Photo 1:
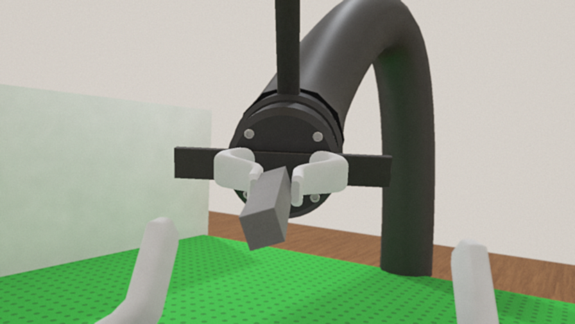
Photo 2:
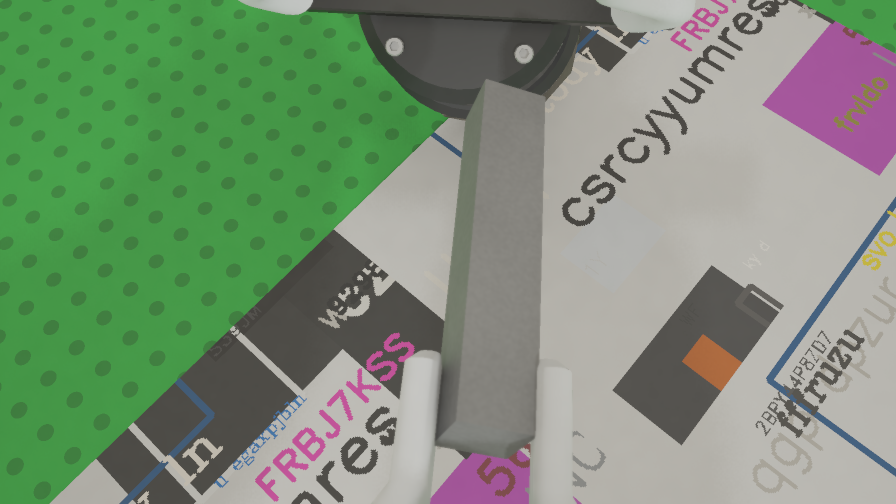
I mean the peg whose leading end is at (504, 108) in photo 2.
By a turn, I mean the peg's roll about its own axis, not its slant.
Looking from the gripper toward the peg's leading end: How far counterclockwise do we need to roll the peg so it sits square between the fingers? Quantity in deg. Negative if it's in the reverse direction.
19

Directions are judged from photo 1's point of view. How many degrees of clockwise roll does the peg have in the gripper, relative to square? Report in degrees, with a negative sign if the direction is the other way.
-19

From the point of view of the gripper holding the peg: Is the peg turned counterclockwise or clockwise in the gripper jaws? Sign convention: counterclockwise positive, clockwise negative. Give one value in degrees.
-19

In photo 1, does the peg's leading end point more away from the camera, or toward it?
Toward
